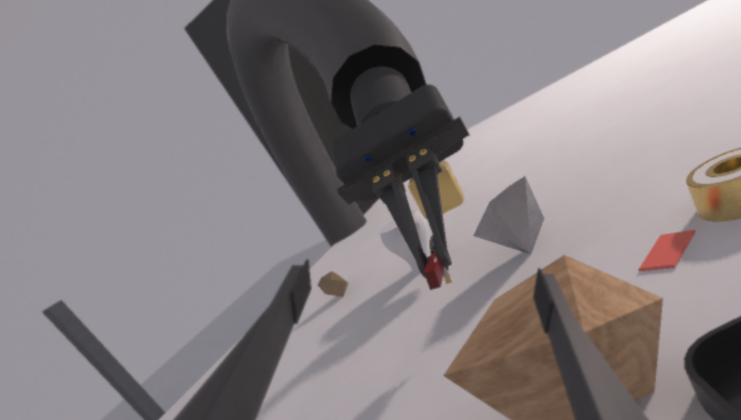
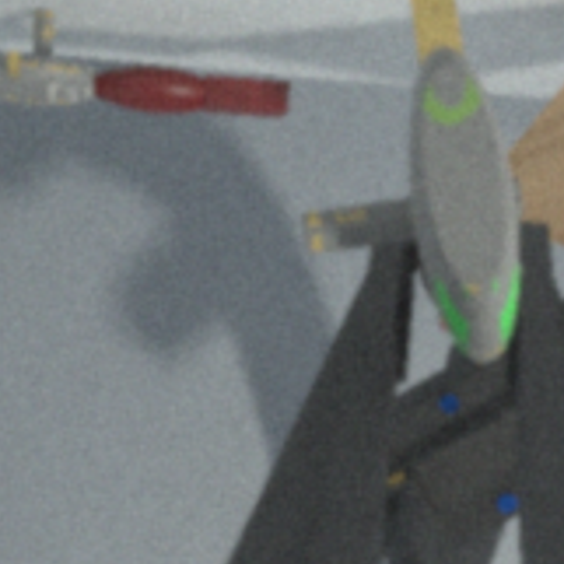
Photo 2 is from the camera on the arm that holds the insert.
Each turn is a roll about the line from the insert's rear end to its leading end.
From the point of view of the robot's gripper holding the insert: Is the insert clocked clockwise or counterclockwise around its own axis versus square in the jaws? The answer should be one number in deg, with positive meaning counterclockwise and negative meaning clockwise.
10.6
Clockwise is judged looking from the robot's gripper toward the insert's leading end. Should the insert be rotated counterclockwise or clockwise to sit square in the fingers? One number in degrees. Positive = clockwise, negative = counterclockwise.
10.6
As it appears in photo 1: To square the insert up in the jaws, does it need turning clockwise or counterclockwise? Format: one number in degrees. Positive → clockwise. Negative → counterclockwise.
-10.6
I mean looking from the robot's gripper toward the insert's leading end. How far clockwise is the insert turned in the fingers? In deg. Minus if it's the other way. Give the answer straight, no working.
-10.6
